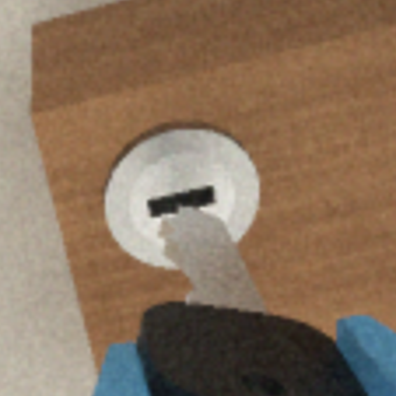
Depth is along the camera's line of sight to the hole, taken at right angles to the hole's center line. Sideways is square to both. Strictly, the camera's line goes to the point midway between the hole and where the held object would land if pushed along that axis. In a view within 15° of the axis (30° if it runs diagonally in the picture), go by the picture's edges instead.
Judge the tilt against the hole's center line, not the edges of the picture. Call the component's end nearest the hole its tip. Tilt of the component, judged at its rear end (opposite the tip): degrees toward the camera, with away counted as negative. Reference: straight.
7.2°
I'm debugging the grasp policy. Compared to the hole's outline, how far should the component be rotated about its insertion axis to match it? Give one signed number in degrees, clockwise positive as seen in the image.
-22.6°
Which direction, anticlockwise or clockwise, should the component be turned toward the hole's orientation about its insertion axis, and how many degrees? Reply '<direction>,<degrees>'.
anticlockwise,22.6
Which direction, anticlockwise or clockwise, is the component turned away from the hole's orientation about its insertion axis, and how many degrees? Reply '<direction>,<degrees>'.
clockwise,22.6
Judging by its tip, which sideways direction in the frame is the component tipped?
Left
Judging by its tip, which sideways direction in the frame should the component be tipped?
Right
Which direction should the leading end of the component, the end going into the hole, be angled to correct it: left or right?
right
